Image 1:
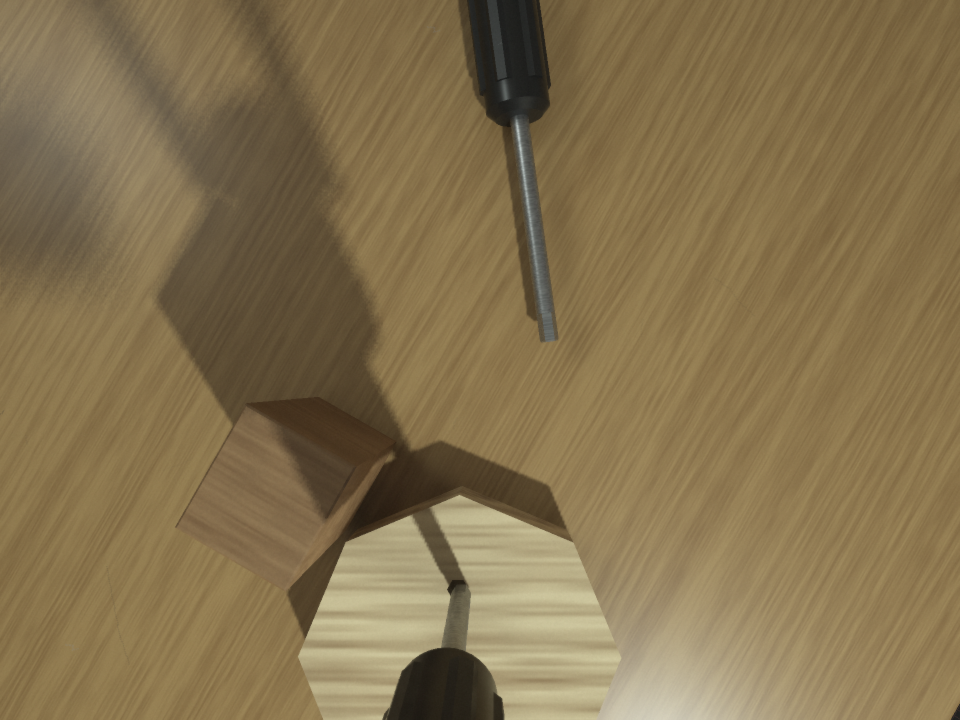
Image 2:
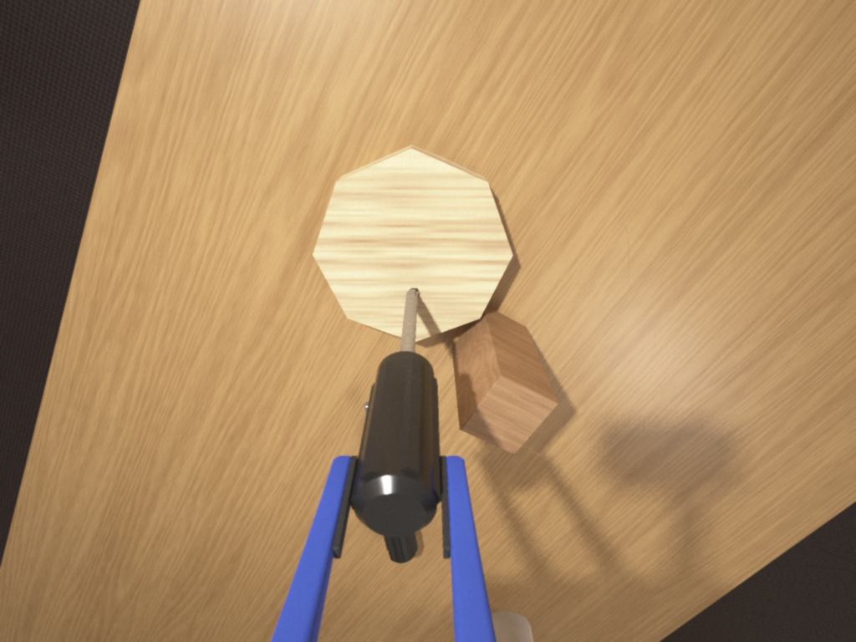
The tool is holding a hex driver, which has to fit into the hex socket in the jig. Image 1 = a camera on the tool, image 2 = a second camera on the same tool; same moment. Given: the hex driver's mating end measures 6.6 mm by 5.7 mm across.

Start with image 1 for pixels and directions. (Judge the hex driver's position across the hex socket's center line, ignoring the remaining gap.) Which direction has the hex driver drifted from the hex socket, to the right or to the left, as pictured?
It has drifted to the right.

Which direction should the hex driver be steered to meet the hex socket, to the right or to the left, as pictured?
It should be steered to the left.
